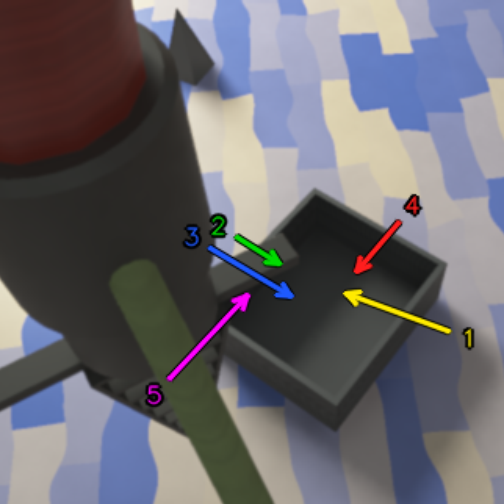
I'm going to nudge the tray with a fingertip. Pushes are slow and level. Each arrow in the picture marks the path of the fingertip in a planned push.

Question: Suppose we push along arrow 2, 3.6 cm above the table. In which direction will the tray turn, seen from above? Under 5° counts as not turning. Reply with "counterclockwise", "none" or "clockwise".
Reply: none
